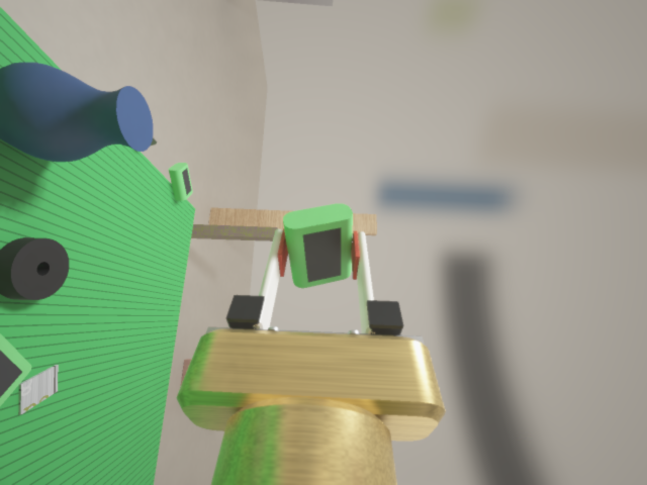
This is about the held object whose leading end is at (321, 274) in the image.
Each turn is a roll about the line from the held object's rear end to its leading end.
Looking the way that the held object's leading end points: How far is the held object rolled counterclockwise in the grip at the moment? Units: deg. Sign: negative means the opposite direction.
+16
